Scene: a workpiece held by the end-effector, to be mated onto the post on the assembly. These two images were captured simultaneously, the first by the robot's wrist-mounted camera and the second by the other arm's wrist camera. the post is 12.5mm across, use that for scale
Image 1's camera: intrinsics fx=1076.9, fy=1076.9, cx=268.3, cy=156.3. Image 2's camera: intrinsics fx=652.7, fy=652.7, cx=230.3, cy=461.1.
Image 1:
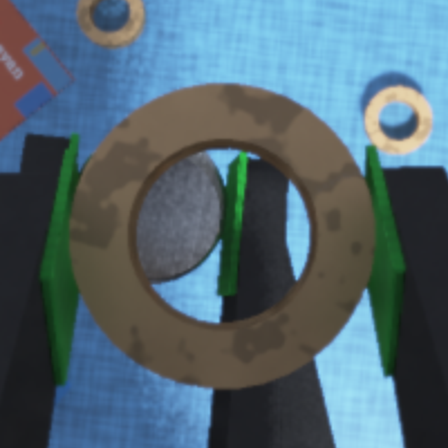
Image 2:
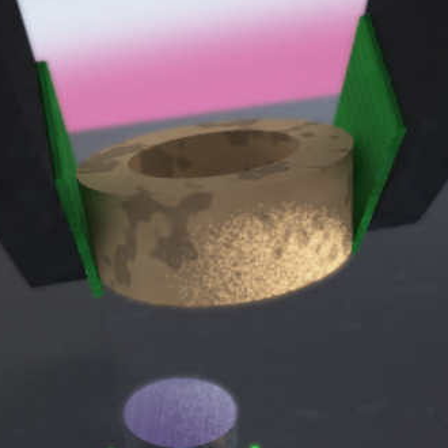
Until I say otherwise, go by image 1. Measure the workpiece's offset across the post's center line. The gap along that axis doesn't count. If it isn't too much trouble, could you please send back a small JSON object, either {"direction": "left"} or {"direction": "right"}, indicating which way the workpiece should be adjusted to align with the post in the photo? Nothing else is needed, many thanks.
{"direction": "left"}
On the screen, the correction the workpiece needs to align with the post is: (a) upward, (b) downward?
(a) upward
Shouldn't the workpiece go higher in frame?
Yes
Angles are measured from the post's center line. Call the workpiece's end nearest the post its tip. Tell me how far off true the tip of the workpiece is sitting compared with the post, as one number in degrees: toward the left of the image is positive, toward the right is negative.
-6°
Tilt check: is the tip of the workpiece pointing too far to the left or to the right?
right
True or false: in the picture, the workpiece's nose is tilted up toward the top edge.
False
